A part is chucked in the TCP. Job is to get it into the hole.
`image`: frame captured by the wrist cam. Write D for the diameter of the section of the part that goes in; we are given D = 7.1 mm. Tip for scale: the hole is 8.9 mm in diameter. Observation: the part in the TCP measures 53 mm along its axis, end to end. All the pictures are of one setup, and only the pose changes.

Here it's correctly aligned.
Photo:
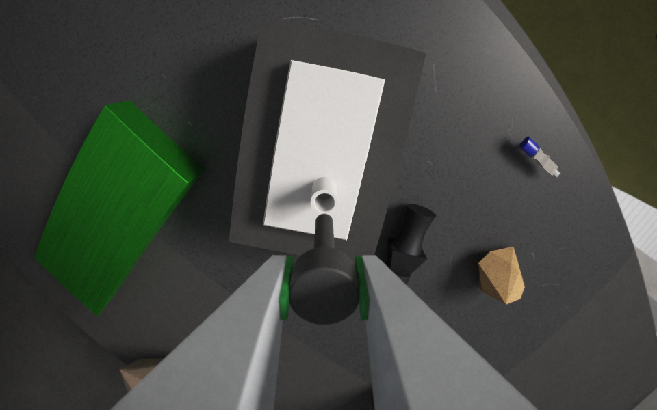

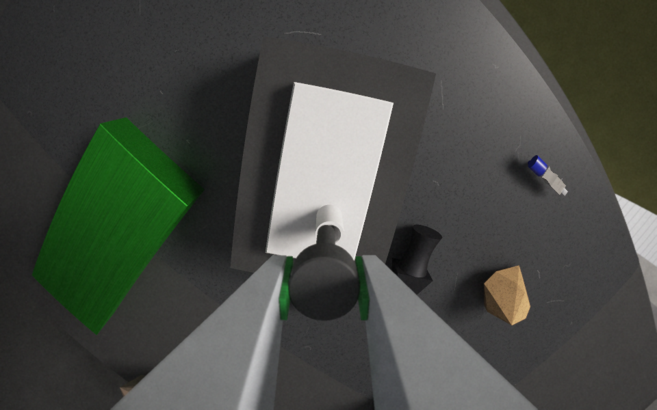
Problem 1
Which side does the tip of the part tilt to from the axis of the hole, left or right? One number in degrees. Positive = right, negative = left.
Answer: 1
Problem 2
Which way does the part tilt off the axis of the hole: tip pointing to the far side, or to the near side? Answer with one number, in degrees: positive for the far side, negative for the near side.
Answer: 7
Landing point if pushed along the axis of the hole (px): (325,222)
